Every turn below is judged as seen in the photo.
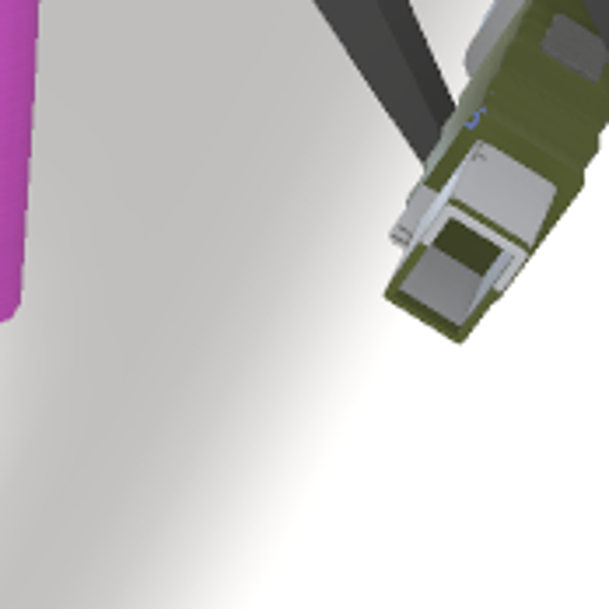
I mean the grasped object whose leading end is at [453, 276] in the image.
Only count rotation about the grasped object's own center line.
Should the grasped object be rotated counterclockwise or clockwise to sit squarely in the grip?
Clockwise
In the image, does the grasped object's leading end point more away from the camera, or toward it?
Toward
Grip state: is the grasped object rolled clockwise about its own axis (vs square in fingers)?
No
